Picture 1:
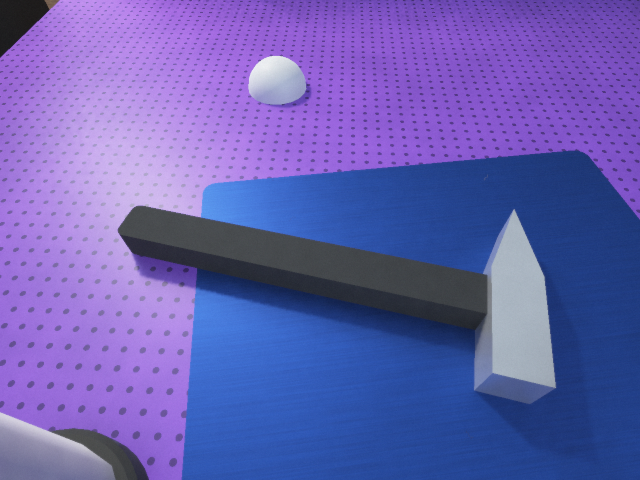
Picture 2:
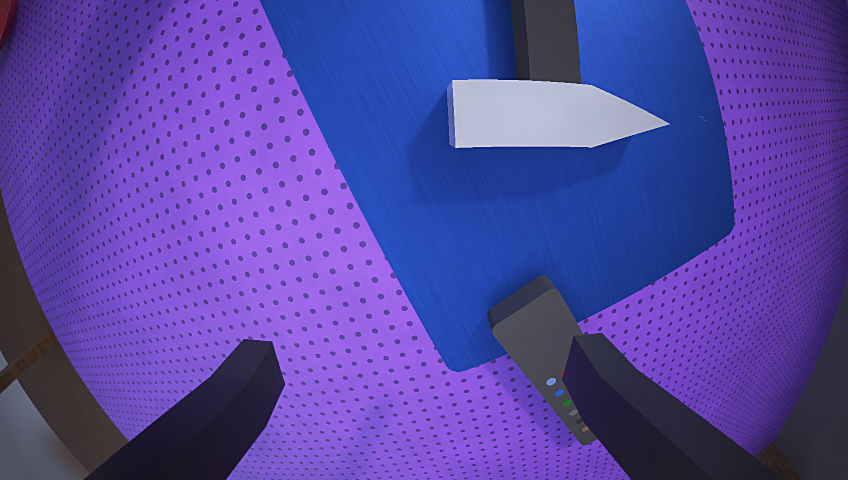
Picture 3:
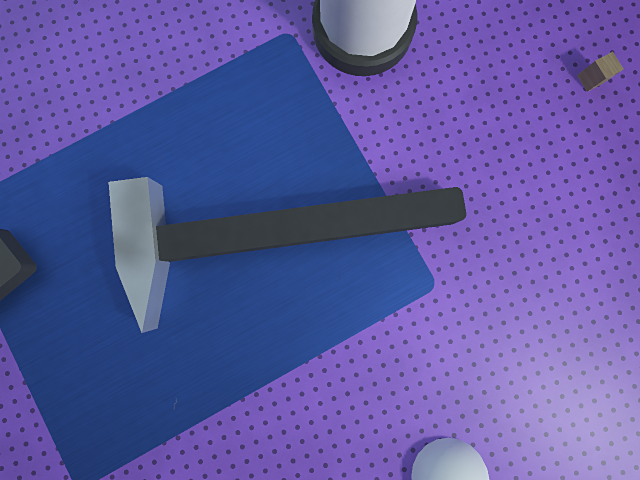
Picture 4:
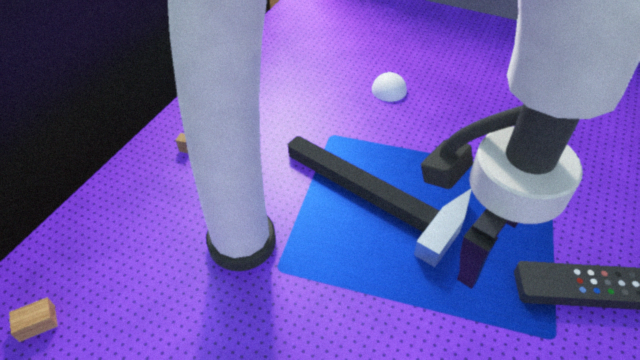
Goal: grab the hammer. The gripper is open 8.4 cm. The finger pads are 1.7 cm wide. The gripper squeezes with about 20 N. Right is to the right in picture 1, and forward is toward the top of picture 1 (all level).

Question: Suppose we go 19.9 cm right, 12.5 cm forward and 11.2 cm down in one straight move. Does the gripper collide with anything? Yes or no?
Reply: Yes
